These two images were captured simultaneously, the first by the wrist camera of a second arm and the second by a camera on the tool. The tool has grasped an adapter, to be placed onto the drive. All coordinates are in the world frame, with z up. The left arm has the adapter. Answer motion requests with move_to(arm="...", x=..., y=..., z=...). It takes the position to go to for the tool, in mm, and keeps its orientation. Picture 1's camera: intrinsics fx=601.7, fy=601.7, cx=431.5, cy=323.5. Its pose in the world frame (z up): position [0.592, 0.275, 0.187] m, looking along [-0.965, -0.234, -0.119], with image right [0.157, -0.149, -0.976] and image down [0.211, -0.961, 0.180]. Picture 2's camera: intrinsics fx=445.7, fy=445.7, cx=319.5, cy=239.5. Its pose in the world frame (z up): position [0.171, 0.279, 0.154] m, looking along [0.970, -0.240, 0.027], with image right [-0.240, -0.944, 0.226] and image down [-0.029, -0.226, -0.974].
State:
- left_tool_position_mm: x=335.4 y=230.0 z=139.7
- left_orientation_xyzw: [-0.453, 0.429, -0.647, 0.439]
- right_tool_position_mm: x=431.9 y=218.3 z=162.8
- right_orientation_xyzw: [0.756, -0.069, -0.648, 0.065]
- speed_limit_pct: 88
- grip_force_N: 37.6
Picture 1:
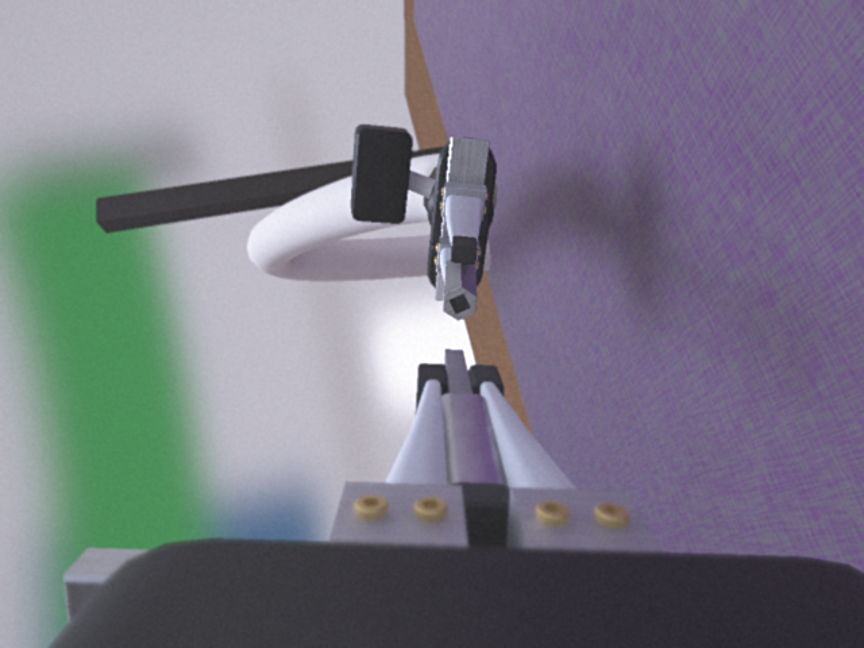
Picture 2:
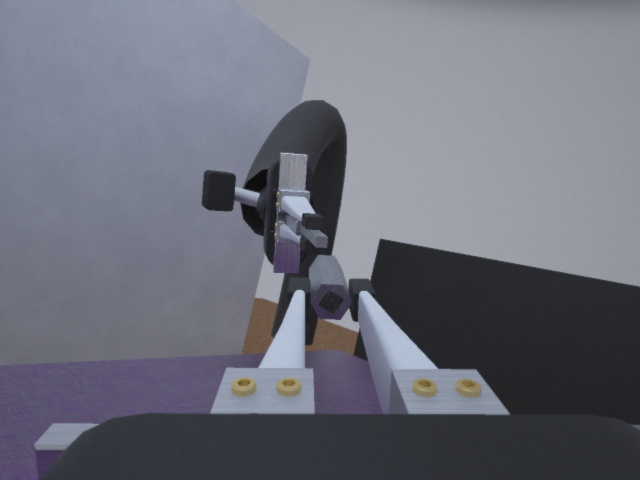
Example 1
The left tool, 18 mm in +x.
move_to(arm="left", x=353.4, y=230.0, z=139.7)
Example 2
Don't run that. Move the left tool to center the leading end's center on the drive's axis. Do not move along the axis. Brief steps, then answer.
Now at x=335.4 y=230.0 z=139.7
Move by x=-0.8 y=-7.5 z=5.4
x: 335.4 - 0.8 = 334.6
y: 230.0 - 7.5 = 222.5
z: 139.7 + 5.4 = 145.1
Answer: move_to(arm="left", x=334.6, y=222.5, z=145.1)
